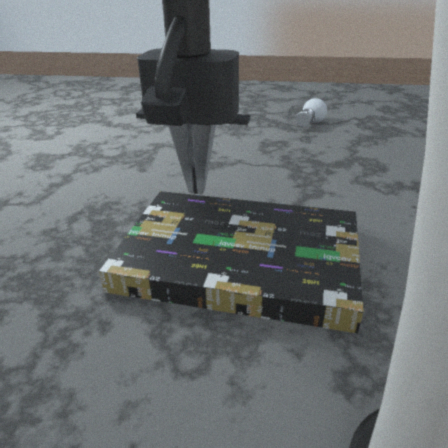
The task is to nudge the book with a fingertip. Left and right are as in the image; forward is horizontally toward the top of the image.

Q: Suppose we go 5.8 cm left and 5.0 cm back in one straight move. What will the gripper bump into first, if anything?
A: The book
